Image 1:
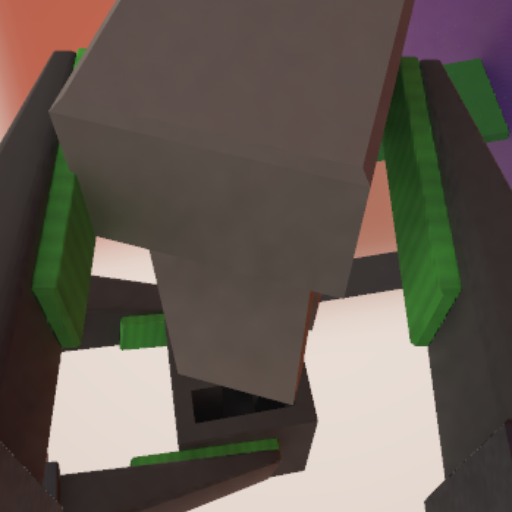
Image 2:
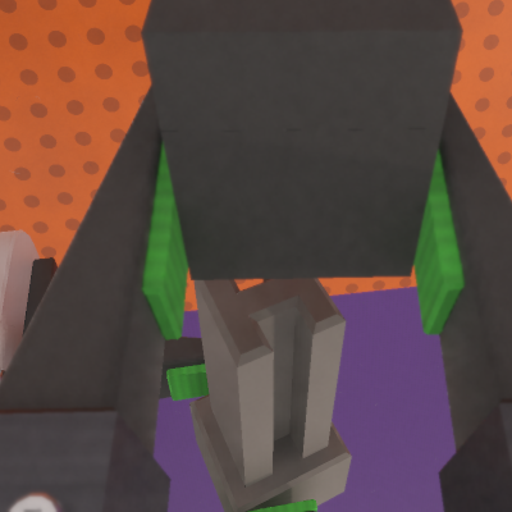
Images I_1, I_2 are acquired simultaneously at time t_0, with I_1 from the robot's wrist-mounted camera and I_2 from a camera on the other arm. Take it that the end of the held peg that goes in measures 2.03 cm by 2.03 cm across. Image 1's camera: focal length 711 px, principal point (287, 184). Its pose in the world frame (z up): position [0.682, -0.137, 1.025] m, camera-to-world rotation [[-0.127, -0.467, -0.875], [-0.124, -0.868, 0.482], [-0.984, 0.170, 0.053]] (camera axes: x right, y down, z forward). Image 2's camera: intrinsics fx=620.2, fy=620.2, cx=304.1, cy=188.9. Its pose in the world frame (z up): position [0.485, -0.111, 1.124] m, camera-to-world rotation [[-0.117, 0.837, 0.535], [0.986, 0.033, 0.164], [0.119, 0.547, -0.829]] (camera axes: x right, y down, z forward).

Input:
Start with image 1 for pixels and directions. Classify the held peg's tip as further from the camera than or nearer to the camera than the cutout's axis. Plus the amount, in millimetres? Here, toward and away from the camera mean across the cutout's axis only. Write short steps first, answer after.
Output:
Image 1: tip at (251, 337), cutout at (238, 366)
Image 2: tip at (267, 294), cutout at (299, 201)
Let g be the gap along the axis, d the offset away from image 1's camera, and s the offset to the right in image 1
s ≈ 2.5 mm
In image 1 it looks 4.9 mm out along the axis: 0.39 g + 0.92 d - 0.02 s = 4.9
In image 2 it looks 16.3 mm out along the axis: 0.69 g - 0.15 d - 0.71 s = 16.3
Solving: g = 25.1 mm, d = -5.2 mm
So: 5.2 mm nearer

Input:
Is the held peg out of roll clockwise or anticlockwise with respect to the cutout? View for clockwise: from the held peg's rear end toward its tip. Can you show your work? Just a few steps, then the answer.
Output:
Across its tip, its midline runs from (204, 325) to (300, 350)
Matched to the cutout, that would run from (201, 346) to (300, 329)
So it's rolled about 26° clockwise
So: clockwise

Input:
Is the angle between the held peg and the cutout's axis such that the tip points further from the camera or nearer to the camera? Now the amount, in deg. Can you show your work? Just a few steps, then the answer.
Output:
If it were straight, the held peg would be seen about 25° from end-on
It's seen about 23° from end-on
Its rear end leans 25 - 23 = 2° nearer to the camera, so its tip points further from the camera
So: 2° further

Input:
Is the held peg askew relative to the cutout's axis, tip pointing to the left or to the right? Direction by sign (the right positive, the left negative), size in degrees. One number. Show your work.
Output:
Tip at (251, 337)
50 mm back along its center line: (252, 173)
If it were straight, that would be at (259, 162)
The difference has a component of 6.8 px to the left
At about 8.22 px/mm, that's 6.8 / 8.22 = 0.8 mm
Its rear end leans asin(0.8 / 50) = 1° that way, so its tip points to the right
So: 1

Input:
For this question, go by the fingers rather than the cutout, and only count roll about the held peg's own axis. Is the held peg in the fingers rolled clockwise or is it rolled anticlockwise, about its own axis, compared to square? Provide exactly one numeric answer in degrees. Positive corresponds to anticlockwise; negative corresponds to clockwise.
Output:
-16
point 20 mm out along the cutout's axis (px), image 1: (238, 324)
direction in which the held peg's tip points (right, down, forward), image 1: [-0.04, 0.57, 0.82]
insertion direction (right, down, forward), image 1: [-0.06, 0.60, 0.80]
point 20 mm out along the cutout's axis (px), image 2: (299, 283)
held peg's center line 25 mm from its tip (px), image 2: (268, 369)
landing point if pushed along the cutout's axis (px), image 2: (261, 194)
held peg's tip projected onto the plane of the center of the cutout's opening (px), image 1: (249, 390)
